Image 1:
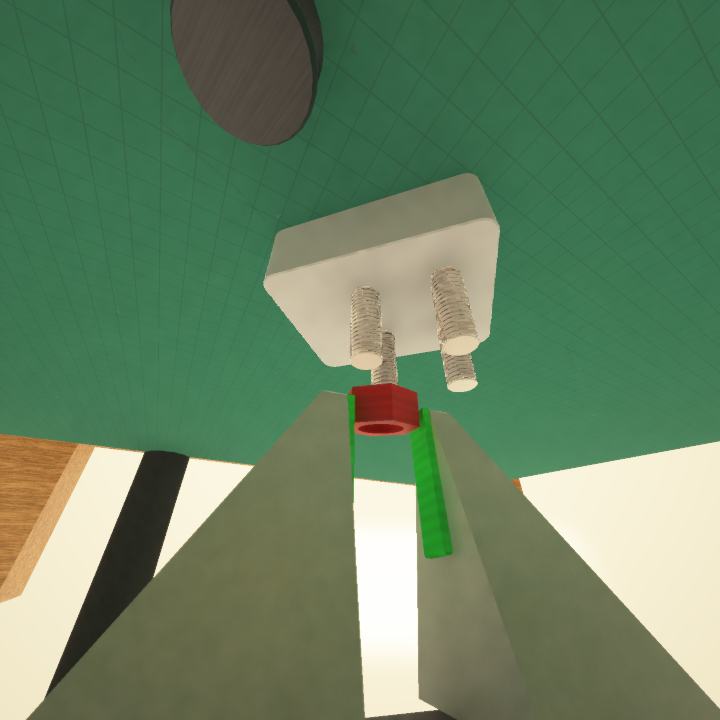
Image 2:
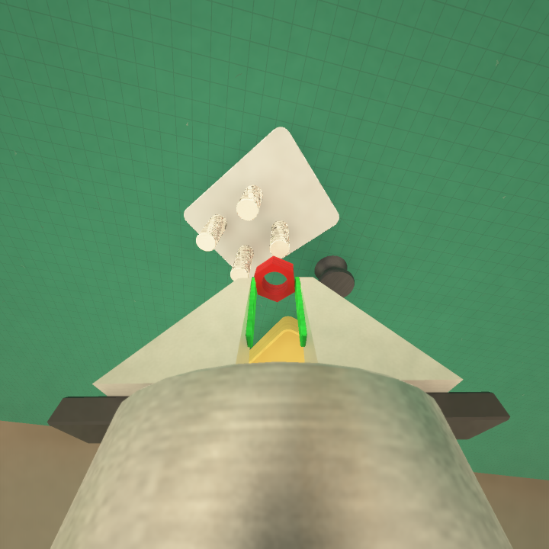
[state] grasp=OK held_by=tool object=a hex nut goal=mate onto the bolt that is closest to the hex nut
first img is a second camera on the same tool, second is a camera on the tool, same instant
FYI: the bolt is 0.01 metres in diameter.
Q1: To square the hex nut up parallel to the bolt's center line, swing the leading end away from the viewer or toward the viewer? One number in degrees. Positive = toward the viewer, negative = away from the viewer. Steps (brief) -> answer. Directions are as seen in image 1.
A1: If it were straight, the hex nut would be seen about 64° from end-on
It's seen about 72° from end-on
Its tail end leans 72 - 64 = 8° away from the viewer, so its leading end points toward the viewer
Final answer: -8
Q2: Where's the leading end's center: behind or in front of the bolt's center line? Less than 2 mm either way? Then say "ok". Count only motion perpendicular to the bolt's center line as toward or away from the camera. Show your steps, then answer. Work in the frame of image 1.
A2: Image 1: leading end at (380, 395), bolt at (366, 361)
Image 2: leading end at (276, 274), bolt at (279, 249)
Let g be the gap along the axis, d the offset away from image 1's camera, and s the offset to the right in image 1
s ≈ 3.5 mm
In image 1 it looks 8.4 mm out along the axis: 0.84 g + 0.54 d - 0.01 s = 8.4
In image 2 it looks 11.2 mm out along the axis: 0.46 g - 0.82 d + 0.34 s = 11.2
Solving: g = 13.1 mm, d = -4.8 mm
Final answer: in front
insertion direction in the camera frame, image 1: [0.01, -0.84, 0.54]
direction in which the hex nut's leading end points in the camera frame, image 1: [0.01, -0.90, 0.43]
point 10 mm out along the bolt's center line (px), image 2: (279, 259)
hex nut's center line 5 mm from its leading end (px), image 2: (275, 279)
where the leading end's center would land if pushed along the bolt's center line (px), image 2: (276, 259)
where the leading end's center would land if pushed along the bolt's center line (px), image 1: (378, 352)
